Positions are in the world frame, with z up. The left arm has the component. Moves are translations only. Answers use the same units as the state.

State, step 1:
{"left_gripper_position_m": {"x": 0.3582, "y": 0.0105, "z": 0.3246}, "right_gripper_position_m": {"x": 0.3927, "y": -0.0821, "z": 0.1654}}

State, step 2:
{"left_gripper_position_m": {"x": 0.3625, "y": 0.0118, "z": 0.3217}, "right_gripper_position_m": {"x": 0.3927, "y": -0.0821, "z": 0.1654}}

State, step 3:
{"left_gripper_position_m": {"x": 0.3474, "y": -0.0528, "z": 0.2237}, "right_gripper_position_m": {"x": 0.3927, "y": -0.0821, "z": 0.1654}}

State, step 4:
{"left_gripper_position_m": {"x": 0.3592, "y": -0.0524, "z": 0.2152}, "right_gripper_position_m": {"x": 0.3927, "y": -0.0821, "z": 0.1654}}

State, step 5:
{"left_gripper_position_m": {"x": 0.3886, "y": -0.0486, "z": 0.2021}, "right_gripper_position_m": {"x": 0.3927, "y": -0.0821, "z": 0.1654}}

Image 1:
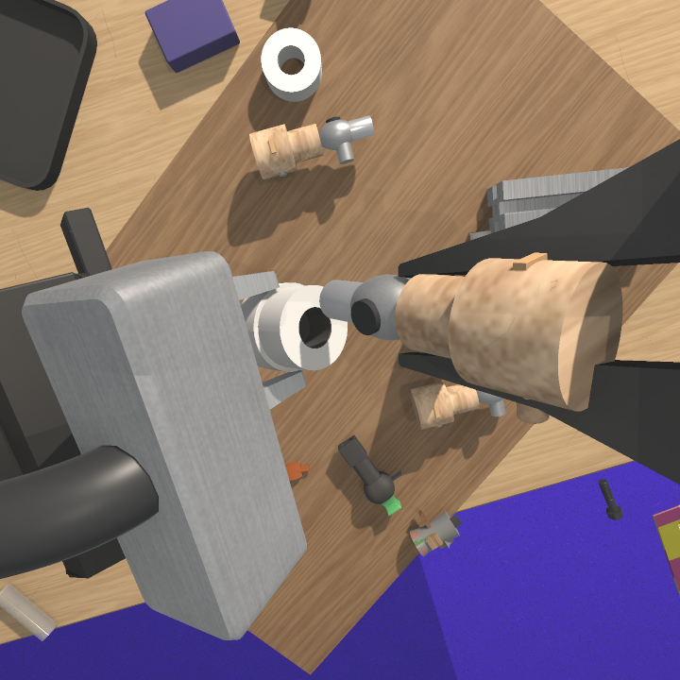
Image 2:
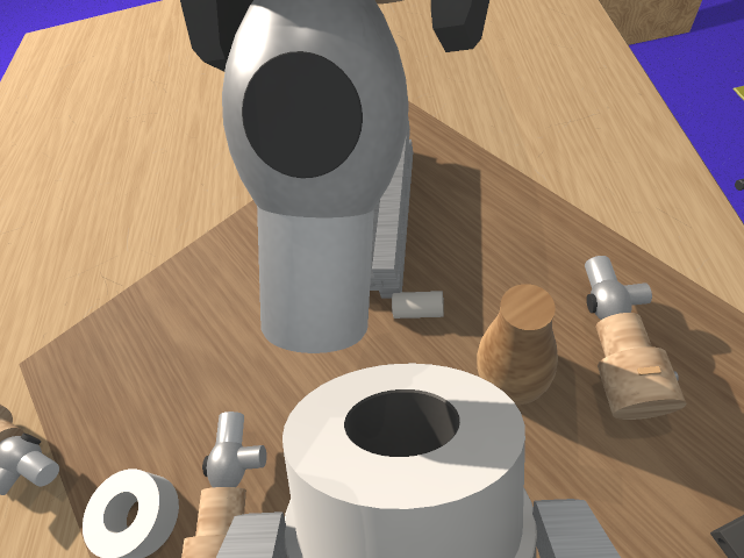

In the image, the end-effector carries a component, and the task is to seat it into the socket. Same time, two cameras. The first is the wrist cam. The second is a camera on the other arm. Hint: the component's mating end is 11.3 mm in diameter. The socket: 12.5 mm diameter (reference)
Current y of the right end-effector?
-0.0821
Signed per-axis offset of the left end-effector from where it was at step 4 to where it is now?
{"x": 0.0294, "y": 0.0038, "z": -0.0131}
